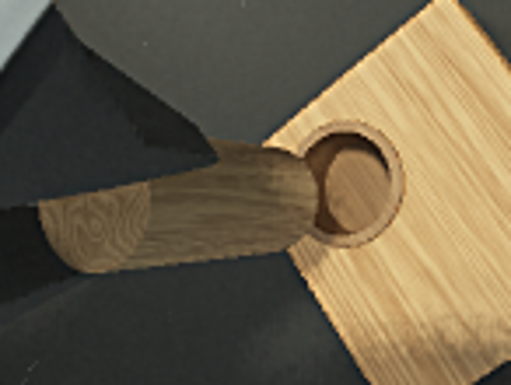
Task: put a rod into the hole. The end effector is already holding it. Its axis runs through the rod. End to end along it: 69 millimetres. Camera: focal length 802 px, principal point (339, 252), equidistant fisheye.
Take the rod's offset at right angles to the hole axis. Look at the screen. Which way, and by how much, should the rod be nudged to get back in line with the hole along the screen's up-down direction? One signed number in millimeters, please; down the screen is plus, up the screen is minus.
-6.6 mm
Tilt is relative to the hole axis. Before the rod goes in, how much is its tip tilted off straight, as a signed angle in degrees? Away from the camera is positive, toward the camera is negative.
+2°
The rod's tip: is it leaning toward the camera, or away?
away
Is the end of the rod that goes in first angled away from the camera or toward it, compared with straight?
away
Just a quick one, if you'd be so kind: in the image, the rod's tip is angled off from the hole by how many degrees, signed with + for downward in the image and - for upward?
-2°
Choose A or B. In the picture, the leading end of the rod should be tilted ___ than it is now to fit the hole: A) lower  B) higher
A
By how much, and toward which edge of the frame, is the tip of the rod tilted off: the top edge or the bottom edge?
2° toward the top edge
